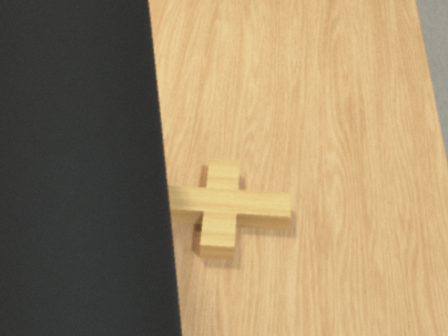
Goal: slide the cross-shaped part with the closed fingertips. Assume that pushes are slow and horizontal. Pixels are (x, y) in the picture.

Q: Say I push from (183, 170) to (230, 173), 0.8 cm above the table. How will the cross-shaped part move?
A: It slides, and turns clockwise by about 20° (seen from above).
